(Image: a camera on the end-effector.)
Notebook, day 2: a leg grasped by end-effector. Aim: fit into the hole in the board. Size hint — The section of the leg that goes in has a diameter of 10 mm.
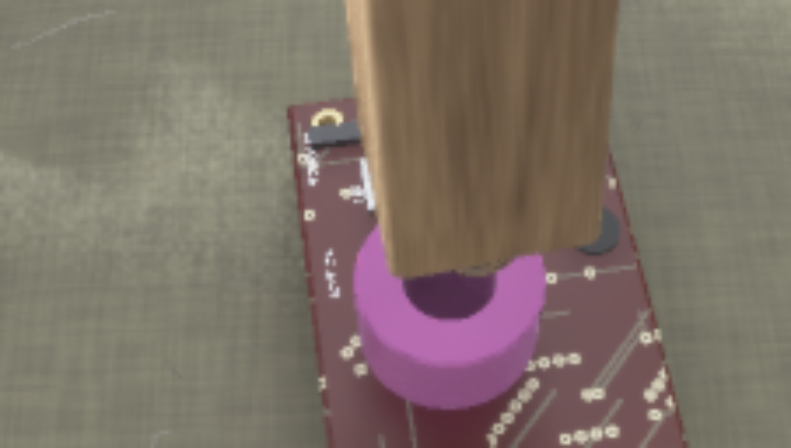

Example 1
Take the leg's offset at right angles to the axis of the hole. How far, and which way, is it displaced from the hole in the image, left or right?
2.7 mm right
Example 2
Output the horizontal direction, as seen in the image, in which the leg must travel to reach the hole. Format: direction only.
left
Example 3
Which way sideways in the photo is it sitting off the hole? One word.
right
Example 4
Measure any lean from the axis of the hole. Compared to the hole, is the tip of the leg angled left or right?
Right.
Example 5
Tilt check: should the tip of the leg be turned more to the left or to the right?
left
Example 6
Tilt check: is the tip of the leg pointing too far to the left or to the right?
right
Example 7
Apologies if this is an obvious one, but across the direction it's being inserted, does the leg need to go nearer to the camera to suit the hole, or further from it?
further
